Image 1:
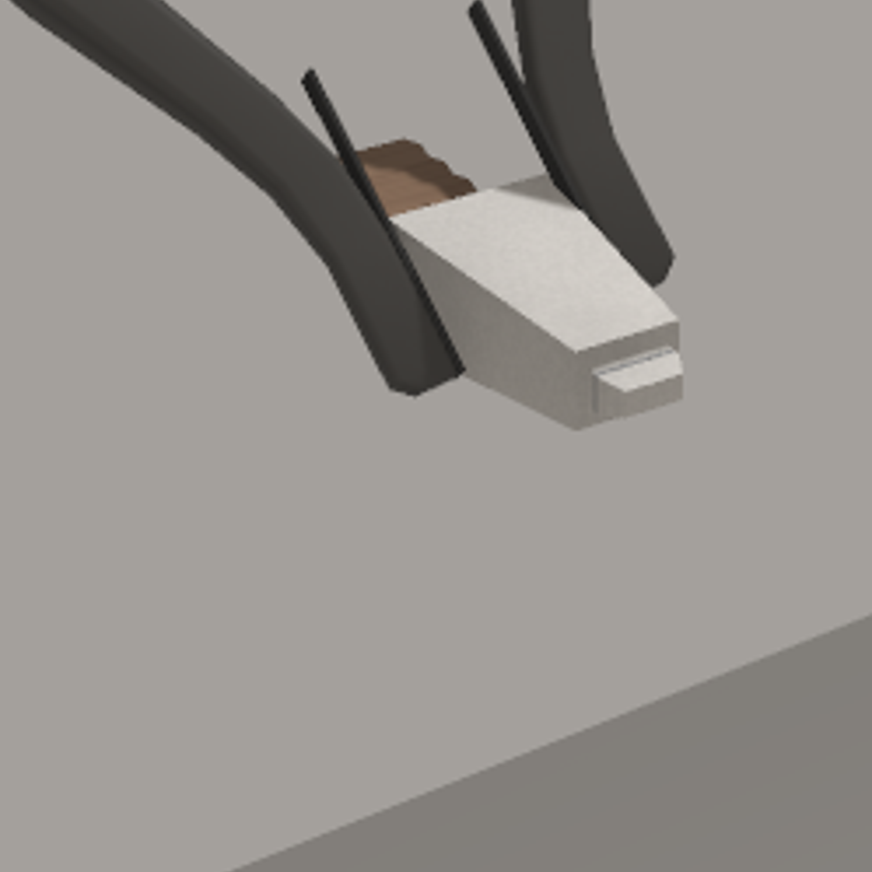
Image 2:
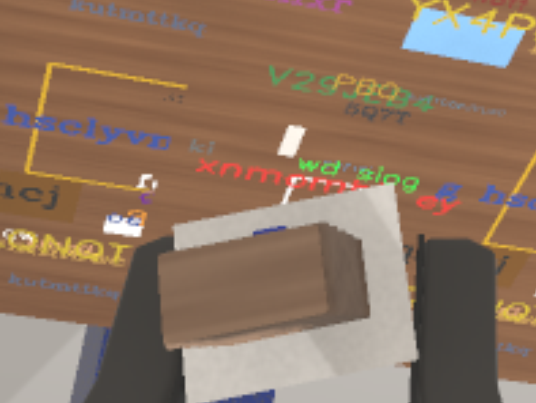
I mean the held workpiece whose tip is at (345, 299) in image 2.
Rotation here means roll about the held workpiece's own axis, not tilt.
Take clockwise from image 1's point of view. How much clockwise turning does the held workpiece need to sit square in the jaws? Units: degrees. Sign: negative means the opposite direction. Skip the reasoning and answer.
-11

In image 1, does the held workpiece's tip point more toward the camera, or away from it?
Toward

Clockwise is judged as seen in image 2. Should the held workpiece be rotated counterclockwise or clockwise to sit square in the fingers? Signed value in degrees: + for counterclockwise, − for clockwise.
-11

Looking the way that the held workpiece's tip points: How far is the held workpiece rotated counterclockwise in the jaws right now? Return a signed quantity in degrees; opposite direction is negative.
11

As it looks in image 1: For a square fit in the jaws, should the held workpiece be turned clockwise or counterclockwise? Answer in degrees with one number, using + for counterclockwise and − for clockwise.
11
